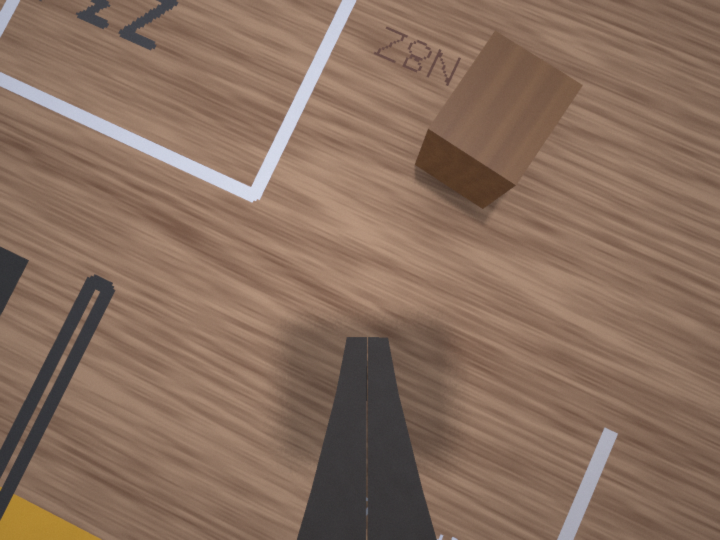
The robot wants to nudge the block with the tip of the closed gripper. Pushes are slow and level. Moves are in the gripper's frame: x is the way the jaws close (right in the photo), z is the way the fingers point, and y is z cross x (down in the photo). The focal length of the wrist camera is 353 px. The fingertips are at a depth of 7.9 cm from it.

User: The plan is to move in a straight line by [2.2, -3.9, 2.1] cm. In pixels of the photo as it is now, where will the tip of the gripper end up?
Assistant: [465, 163]

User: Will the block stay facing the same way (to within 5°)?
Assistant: Yes.
